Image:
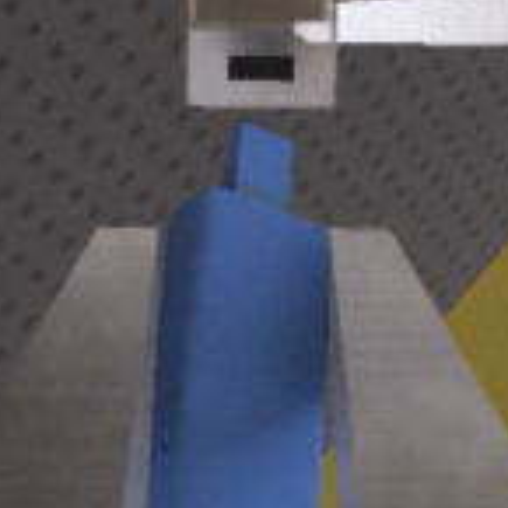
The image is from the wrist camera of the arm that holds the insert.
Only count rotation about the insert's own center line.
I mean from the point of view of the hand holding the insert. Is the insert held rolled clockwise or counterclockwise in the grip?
Clockwise
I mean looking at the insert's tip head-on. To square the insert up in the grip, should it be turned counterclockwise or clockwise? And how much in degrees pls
31 degrees clockwise
